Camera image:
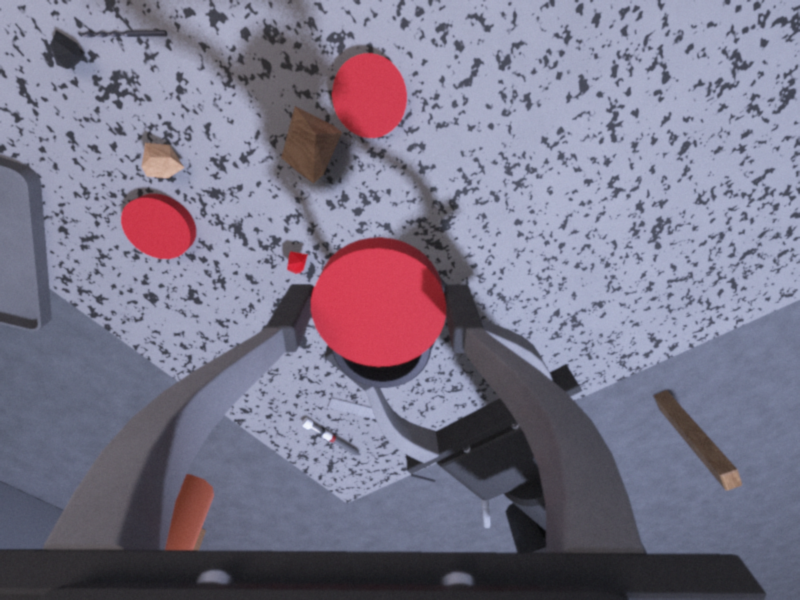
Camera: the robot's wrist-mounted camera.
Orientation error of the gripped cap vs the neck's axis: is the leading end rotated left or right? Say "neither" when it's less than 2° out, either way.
Left
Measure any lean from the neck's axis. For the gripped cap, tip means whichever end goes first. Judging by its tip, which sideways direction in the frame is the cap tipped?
Left
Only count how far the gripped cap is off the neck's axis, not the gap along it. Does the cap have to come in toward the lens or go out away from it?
out
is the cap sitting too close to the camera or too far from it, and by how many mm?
too close to the camera, 25.1 mm
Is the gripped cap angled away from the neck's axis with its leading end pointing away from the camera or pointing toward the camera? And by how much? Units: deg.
4° toward
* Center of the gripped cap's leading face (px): (380, 296)
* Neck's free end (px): (380, 347)
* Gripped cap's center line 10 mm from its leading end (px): (378, 308)
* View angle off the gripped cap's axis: 28°
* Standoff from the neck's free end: 2.4 mm
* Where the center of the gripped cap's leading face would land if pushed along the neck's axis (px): (380, 294)
